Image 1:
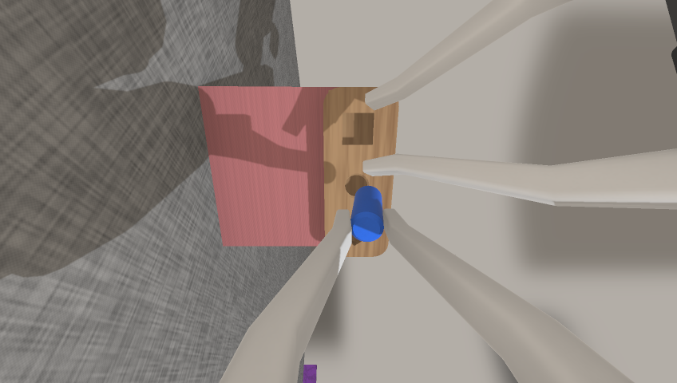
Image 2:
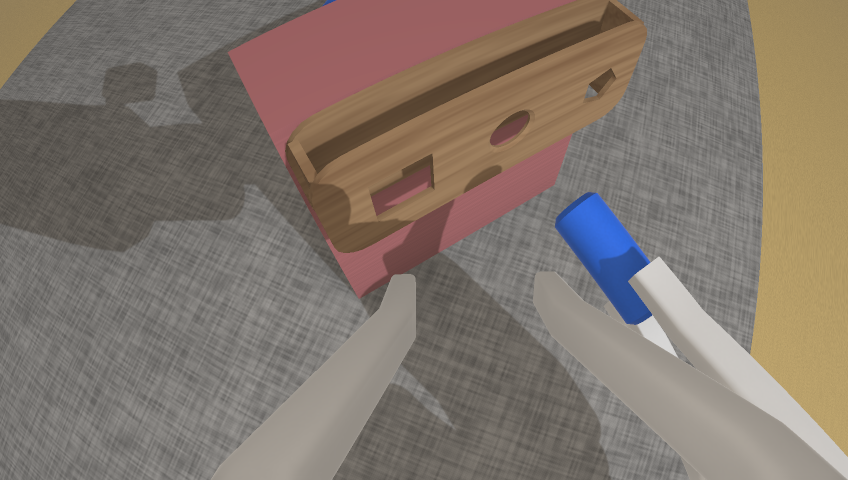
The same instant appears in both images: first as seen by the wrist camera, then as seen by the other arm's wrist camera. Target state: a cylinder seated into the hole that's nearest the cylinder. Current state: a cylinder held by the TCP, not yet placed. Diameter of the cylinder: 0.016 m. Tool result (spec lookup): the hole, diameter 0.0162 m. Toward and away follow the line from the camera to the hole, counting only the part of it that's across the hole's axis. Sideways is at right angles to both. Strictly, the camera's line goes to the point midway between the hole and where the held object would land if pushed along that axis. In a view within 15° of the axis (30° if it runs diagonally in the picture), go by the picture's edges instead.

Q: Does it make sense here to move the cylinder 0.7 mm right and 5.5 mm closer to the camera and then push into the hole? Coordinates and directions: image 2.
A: No. That move goes the wrong way. Tilt the cylinder's rear end 9 degrees closer to the camera, pivoting on its leading end. Shift the cylinder 0.7 mm right and 5.5 mm farther from the camera. Then slide it straight in.
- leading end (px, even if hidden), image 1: (368, 197)
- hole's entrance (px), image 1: (356, 186)
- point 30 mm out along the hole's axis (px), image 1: (360, 200)
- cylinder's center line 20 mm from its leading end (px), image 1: (367, 211)
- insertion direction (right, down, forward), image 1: [-0.01, -0.31, 0.95]
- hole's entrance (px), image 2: (512, 131)
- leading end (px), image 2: (572, 205)
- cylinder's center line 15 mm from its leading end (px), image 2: (604, 247)
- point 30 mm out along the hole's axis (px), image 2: (570, 199)
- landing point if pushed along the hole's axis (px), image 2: (505, 127)
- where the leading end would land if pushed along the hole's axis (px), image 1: (362, 181)
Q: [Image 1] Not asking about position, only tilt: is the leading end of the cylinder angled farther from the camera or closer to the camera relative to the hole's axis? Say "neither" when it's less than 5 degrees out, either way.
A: neither
